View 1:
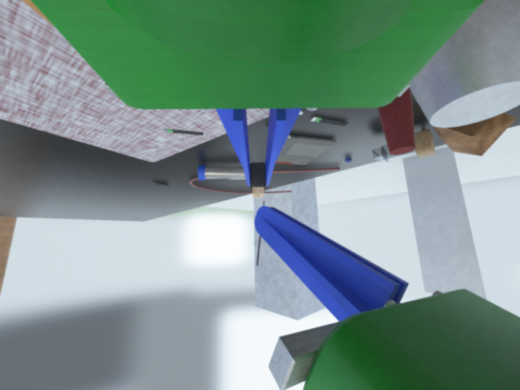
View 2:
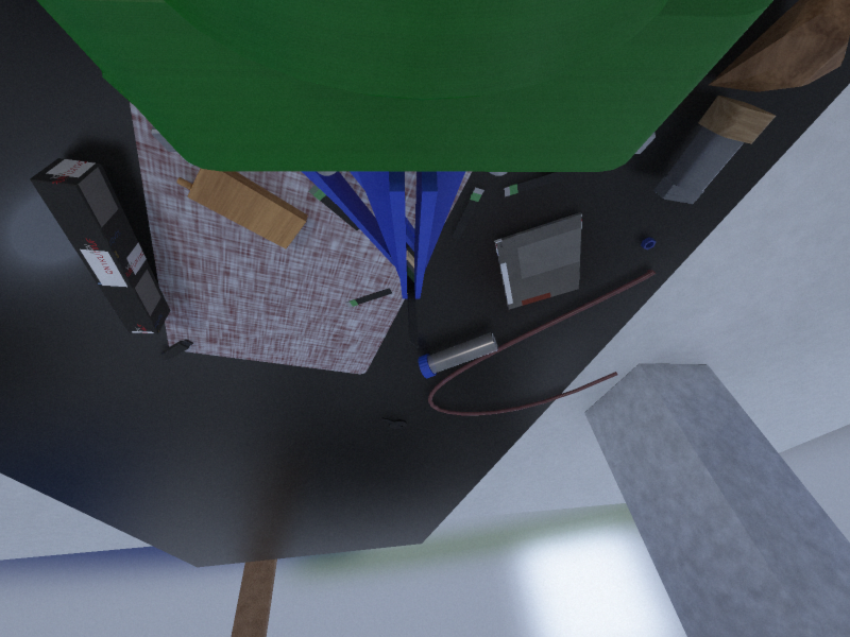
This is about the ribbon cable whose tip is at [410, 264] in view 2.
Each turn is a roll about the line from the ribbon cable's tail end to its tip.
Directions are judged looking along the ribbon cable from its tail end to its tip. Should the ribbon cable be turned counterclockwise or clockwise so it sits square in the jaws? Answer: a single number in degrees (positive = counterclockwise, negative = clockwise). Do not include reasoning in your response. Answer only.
-29
